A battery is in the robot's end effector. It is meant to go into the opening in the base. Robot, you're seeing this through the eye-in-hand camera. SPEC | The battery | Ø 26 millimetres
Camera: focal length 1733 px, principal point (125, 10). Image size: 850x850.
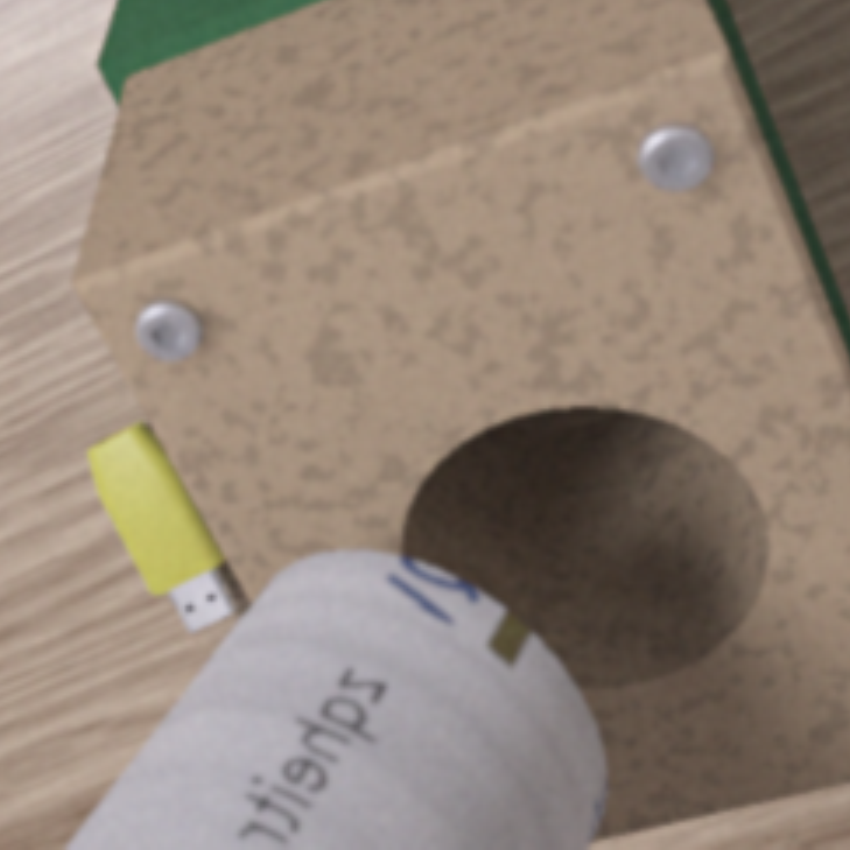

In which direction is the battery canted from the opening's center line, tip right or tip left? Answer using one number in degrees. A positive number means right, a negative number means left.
24
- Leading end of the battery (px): (418, 713)
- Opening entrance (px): (582, 553)
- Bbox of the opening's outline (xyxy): [401, 406, 768, 689]
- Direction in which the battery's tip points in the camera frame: [0.52, -0.35, 0.78]
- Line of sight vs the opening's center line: 41°
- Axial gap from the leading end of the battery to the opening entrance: 14.7 mm
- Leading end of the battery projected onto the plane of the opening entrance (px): (412, 562)
